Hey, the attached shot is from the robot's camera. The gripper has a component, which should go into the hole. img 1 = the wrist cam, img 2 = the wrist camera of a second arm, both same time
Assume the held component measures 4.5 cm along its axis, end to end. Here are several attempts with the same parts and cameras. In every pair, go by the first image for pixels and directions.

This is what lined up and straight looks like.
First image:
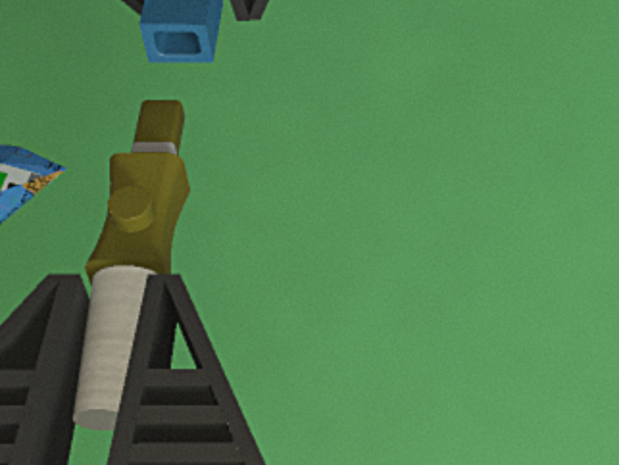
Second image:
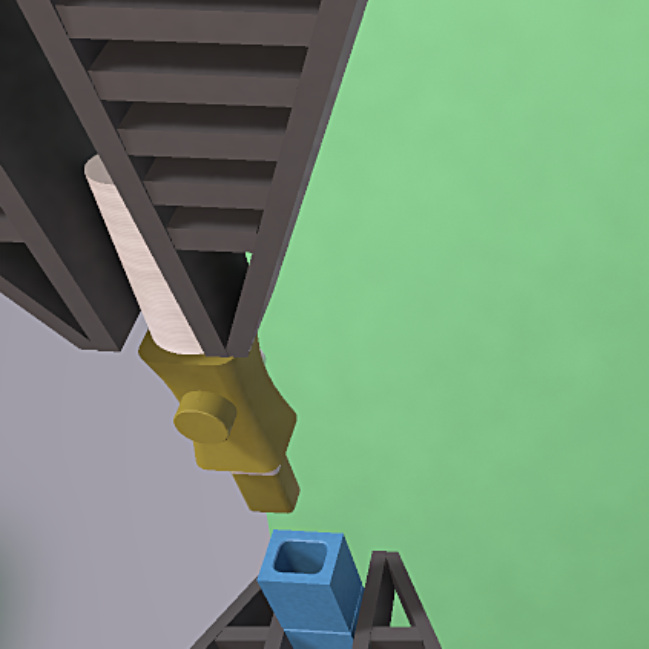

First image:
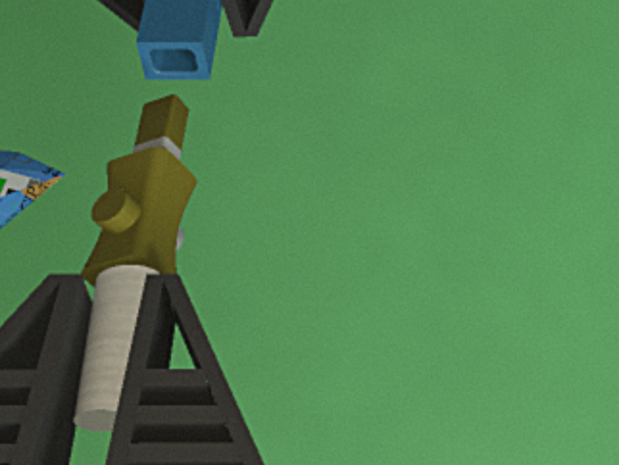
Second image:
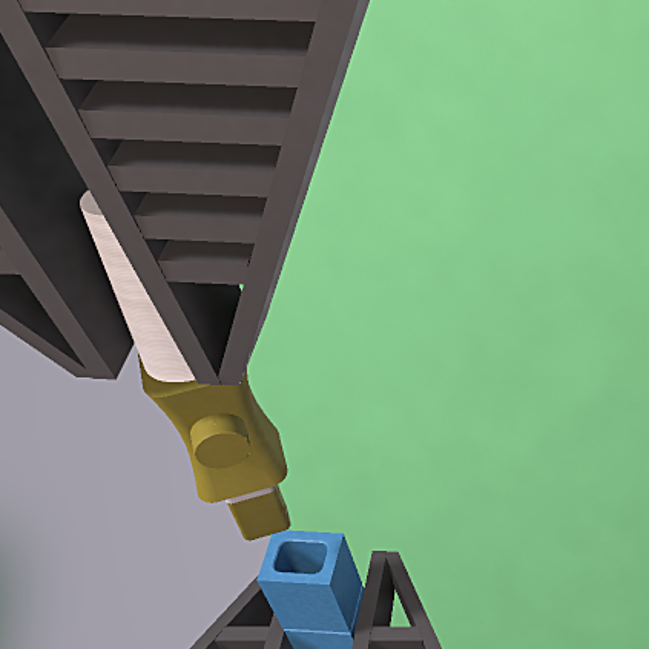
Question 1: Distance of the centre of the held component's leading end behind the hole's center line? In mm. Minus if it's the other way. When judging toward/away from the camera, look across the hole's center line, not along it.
-2.3
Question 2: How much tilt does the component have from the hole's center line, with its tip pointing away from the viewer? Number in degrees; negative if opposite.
-1
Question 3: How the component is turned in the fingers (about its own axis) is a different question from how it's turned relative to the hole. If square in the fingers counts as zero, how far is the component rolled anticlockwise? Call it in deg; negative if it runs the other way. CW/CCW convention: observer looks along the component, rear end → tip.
25
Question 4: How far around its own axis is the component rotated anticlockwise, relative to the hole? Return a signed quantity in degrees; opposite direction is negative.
25
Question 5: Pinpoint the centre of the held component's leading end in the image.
[166, 107]
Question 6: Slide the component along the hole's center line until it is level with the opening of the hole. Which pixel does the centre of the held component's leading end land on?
[177, 50]
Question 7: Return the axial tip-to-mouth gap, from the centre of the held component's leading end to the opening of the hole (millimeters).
10.4

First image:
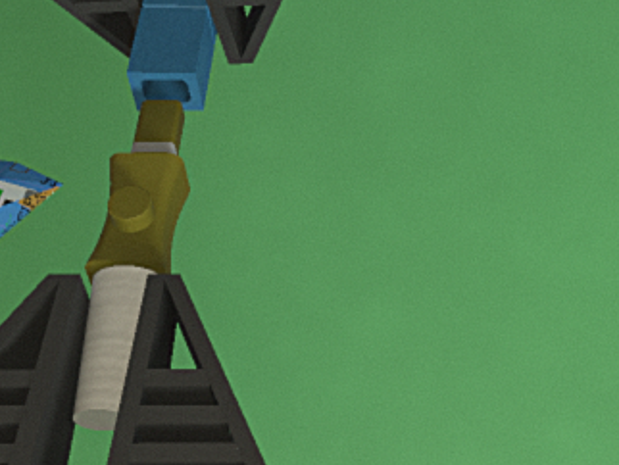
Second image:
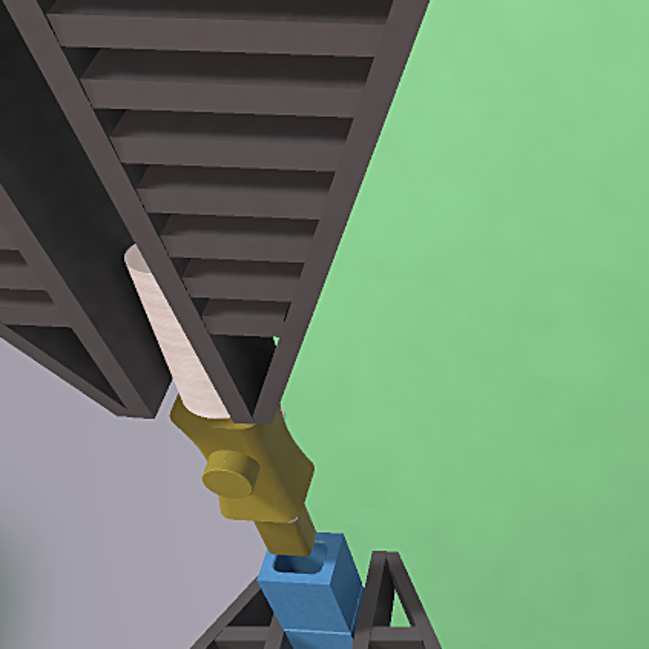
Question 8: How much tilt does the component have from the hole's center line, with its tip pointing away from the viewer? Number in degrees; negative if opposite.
0
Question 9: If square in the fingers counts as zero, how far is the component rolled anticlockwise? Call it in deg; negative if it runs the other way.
0
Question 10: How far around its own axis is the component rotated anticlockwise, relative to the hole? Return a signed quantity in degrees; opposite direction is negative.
0
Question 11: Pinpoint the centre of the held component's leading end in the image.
[163, 109]
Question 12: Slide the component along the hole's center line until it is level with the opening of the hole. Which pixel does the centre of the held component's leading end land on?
[167, 92]
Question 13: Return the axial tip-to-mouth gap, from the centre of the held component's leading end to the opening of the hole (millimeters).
3.1

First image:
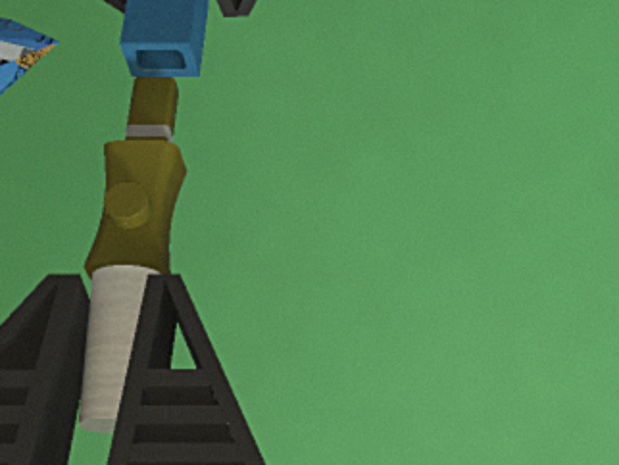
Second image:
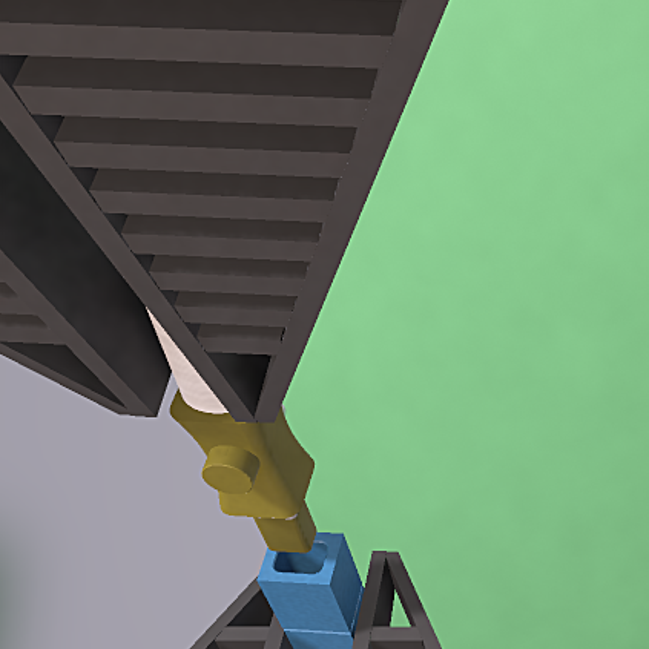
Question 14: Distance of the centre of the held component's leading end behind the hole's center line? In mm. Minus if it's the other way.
0.0
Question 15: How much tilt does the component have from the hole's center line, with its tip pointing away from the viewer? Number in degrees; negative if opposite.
0
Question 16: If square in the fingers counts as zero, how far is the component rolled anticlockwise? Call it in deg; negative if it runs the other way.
0
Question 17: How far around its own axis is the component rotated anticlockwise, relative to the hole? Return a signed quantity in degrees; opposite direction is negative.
0
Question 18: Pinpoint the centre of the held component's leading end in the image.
[156, 84]
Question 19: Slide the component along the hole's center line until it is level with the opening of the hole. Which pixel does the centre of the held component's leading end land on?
[160, 60]
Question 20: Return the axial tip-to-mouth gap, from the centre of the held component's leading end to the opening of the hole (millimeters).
3.8
